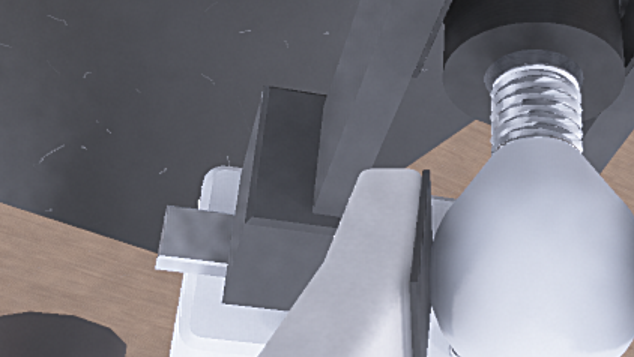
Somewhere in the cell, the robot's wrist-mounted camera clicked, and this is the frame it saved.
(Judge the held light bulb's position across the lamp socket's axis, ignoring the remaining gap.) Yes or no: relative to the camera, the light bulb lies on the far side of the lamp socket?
No
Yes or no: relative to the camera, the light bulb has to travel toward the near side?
No
